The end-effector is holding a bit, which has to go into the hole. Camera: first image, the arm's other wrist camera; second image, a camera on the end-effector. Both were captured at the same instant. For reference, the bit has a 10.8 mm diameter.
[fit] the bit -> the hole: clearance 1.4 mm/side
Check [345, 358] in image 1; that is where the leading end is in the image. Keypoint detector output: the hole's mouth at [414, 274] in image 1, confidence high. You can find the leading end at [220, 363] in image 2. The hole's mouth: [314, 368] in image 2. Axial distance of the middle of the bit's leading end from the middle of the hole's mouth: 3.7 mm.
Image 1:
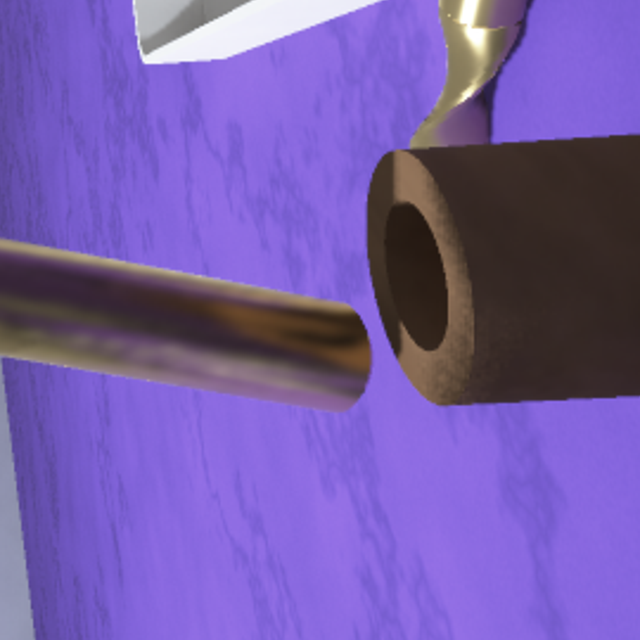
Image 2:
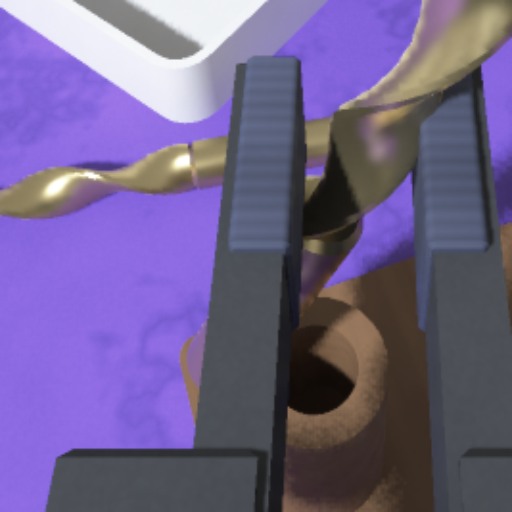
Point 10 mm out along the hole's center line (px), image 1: [303, 281]
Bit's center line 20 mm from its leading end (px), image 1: [161, 325]
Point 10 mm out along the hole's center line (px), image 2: [312, 341]
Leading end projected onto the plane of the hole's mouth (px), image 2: [222, 373]
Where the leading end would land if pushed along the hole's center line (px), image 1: [383, 356]
